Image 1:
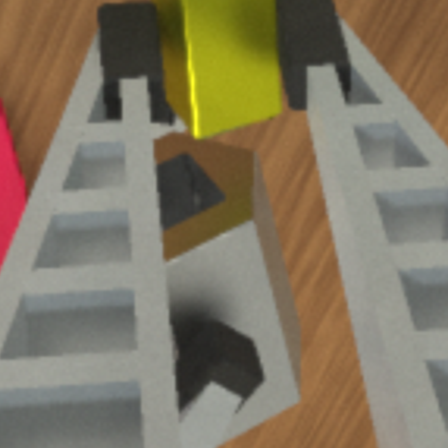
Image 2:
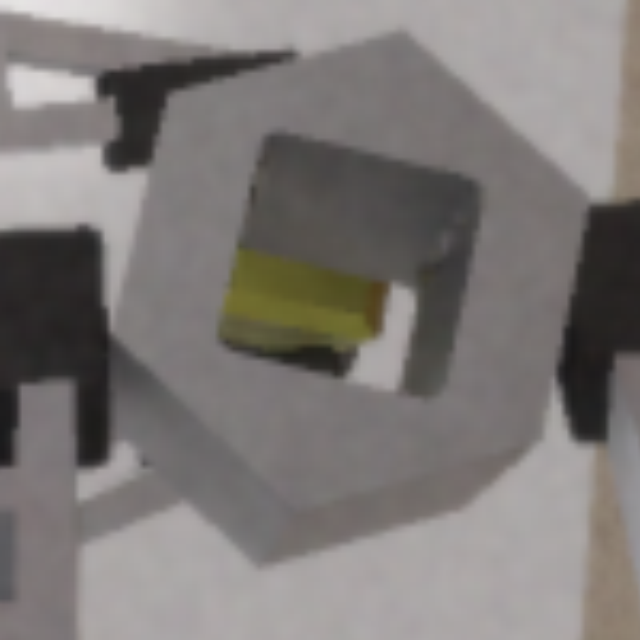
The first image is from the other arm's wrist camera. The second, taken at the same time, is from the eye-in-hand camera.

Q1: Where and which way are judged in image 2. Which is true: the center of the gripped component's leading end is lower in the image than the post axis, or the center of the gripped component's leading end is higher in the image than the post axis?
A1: lower
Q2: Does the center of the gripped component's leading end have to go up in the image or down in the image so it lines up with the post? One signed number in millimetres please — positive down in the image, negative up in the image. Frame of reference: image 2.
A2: -9
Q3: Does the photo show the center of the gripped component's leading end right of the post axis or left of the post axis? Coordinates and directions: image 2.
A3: left
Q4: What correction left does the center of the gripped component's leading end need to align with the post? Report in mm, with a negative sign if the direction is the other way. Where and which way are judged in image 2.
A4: -2
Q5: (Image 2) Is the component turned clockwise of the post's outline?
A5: Yes.
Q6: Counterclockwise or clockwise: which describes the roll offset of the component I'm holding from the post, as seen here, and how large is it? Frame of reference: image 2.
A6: Clockwise, 3°.
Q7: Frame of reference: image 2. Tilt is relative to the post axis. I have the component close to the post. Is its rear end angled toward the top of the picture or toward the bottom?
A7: Top
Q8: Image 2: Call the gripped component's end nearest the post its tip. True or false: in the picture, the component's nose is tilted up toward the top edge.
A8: False
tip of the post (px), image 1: (221, 110)
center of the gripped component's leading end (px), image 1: (164, 194)
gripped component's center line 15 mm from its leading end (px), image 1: (188, 281)
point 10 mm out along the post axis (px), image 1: (227, 173)
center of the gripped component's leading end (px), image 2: (304, 360)
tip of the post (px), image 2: (311, 238)
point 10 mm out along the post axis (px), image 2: (327, 226)
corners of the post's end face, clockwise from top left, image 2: (253, 152), (396, 180), (371, 325), (226, 296)
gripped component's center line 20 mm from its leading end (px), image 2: (333, 302)
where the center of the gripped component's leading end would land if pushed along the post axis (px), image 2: (289, 365)
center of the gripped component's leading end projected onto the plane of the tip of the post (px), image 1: (156, 130)
